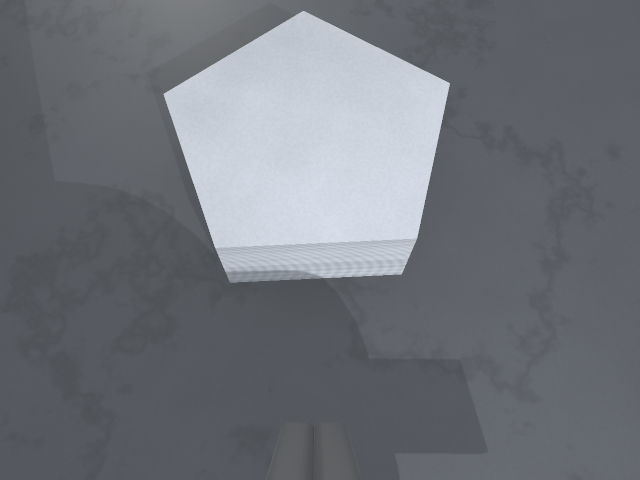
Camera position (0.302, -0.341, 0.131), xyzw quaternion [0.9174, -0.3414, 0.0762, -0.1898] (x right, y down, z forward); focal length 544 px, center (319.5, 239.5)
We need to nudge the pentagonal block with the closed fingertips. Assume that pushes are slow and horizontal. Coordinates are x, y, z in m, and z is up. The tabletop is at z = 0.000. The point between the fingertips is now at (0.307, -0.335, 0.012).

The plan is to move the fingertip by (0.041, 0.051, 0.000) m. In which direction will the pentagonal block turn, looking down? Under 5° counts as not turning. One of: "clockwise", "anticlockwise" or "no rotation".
no rotation

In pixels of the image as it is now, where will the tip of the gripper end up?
(307, 164)

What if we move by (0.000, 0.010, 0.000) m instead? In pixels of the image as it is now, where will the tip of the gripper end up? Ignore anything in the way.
(284, 400)

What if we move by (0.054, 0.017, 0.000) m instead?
(437, 227)
